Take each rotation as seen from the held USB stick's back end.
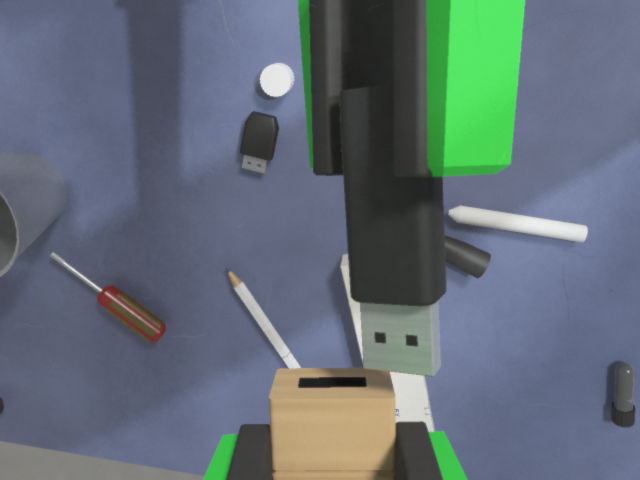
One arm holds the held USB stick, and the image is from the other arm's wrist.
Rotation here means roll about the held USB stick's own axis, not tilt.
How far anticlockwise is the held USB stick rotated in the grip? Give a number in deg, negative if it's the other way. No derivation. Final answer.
+31

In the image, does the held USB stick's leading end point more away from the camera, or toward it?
away

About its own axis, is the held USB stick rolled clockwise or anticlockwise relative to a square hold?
anticlockwise
